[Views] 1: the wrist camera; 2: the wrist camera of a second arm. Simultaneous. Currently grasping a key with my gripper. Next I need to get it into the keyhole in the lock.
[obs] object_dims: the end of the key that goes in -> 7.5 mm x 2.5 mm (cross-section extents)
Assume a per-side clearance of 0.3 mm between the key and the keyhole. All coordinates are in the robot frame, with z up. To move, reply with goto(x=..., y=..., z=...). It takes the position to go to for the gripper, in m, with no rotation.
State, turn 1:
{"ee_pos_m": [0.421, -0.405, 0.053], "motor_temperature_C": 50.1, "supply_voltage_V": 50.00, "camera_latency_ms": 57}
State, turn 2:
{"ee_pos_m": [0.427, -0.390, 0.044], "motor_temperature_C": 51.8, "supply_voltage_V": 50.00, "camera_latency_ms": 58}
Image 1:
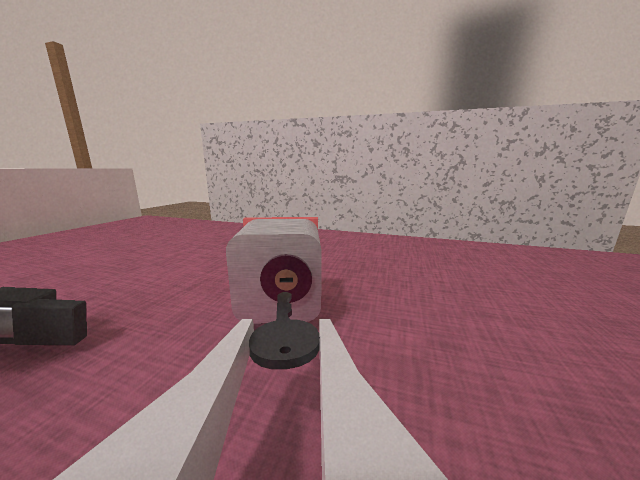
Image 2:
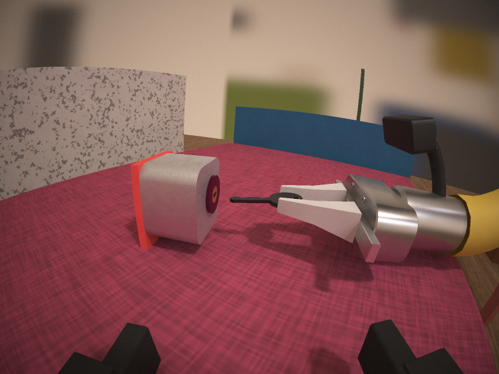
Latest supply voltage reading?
50.00 V
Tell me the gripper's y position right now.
-0.390 m
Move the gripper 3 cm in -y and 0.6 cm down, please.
goto(x=0.427, y=-0.420, z=0.038)
